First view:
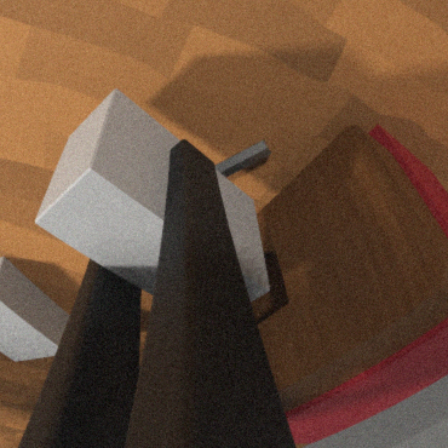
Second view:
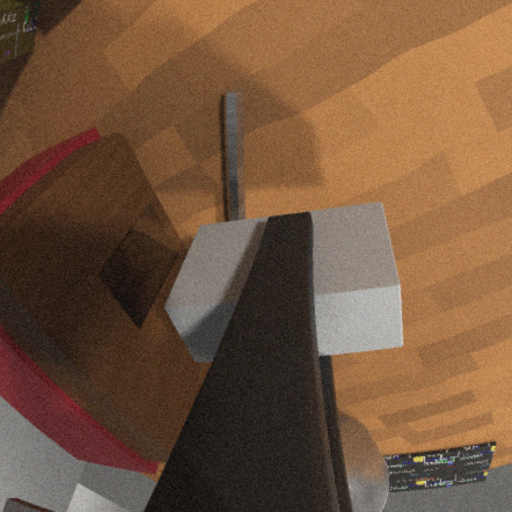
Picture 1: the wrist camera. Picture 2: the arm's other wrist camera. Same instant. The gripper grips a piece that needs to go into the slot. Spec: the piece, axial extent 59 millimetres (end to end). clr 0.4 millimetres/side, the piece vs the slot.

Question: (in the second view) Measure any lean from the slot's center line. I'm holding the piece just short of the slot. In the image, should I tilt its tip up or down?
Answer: Down

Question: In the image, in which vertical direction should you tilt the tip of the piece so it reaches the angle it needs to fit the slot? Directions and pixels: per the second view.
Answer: Down

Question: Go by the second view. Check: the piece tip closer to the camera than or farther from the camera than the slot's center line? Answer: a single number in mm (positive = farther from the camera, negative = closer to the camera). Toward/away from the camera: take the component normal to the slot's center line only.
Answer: -0.5

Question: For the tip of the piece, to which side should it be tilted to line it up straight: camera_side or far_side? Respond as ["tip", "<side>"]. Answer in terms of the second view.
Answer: ["tip", "far_side"]

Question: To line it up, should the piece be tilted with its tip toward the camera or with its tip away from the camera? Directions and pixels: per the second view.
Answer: Tilt it 8° with its tip away from the camera.

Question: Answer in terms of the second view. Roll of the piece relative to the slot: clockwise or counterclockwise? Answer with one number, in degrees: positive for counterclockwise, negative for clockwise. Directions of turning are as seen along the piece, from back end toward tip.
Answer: 0
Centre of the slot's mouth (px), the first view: (254, 274)
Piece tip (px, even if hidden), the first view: (233, 260)
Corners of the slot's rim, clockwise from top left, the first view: (226, 252), (266, 217), (289, 302), (240, 336)
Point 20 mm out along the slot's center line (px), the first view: (209, 256)
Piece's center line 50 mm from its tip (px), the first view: (104, 169)
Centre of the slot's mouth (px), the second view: (143, 262)
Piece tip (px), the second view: (195, 290)
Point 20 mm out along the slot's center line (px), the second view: (193, 252)
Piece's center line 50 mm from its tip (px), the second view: (361, 273)
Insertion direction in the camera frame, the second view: [-0.95, 0.22, 0.22]
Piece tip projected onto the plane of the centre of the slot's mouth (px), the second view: (149, 297)
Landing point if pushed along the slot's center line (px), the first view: (275, 277)

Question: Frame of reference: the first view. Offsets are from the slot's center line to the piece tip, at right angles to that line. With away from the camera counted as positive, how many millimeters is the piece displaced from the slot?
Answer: -11.1 mm

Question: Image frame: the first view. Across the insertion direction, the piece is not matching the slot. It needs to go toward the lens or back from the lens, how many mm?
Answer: Back from the lens, 11.1 mm.
